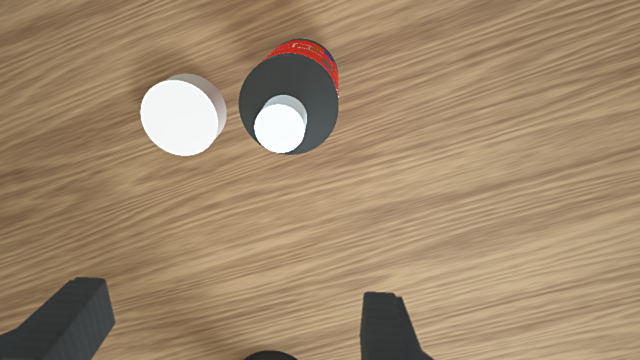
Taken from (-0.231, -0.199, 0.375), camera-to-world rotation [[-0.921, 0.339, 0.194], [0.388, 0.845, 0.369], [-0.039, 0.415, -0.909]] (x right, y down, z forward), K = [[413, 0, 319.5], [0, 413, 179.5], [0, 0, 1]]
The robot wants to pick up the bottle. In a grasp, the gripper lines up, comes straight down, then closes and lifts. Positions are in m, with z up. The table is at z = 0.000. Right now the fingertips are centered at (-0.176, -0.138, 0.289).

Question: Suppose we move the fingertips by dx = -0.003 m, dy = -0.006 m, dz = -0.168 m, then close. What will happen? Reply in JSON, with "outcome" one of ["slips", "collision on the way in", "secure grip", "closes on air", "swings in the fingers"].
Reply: {"outcome": "secure grip"}

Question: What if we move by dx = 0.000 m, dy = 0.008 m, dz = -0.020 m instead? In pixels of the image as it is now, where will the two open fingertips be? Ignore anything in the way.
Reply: (156, 277) and (366, 287)

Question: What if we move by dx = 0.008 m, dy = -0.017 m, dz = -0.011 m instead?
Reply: (73, 239) and (312, 251)

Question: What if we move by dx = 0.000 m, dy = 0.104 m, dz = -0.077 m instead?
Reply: (295, 346) and (422, 353)

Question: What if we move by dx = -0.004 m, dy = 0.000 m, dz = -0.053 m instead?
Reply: (187, 205) and (363, 213)

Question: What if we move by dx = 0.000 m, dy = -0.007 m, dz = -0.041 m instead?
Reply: (157, 209) and (348, 218)
